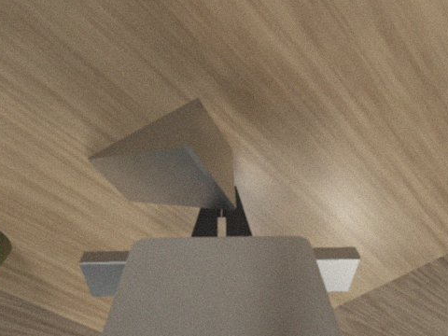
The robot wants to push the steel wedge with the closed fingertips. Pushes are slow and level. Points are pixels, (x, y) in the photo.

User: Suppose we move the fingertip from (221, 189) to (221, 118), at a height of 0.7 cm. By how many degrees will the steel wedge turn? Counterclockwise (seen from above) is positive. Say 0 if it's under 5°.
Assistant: 42
